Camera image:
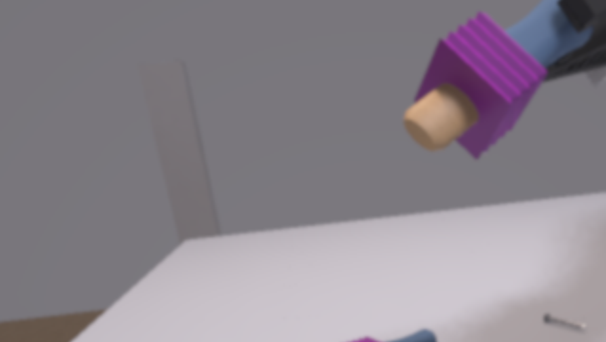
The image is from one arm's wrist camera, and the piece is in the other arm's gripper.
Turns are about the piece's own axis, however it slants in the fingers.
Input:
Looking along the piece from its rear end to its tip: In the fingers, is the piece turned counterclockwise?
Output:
No

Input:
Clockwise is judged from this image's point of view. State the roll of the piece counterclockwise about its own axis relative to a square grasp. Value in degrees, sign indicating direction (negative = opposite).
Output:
9

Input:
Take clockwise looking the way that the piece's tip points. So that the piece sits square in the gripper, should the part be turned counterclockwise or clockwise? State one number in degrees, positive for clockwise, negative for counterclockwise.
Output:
-9
